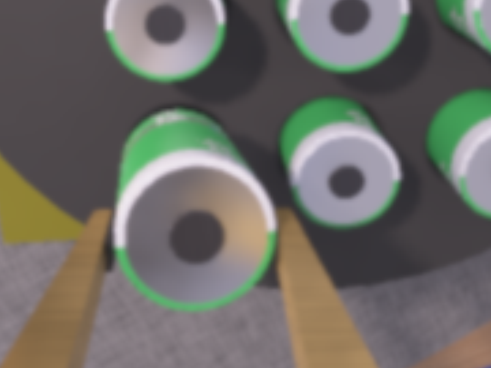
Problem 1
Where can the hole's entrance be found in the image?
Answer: (181, 155)
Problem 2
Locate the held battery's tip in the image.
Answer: (178, 165)
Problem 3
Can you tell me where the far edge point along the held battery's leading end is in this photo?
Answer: (175, 219)
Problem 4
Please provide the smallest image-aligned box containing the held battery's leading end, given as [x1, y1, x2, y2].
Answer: [122, 110, 233, 219]
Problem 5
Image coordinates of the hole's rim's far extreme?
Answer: (177, 201)
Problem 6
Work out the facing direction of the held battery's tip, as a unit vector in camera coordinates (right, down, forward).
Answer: [-0.12, -0.17, 0.98]
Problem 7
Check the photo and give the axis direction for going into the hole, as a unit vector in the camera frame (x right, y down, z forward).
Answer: [-0.02, -0.35, 0.94]
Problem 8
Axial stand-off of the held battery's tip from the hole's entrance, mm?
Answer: 31.4 mm
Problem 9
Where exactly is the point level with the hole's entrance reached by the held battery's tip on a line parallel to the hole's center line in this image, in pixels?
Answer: (181, 127)
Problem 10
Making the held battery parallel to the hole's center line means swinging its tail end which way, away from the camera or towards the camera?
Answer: away
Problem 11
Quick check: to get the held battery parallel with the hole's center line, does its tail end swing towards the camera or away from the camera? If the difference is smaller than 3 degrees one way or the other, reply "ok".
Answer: away
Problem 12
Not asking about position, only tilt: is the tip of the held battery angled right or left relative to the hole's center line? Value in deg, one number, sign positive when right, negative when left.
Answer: -5
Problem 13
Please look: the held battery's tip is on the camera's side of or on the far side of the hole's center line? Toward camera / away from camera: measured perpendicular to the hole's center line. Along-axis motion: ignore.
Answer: camera's side
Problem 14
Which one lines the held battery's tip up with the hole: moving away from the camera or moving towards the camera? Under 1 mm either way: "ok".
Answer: away
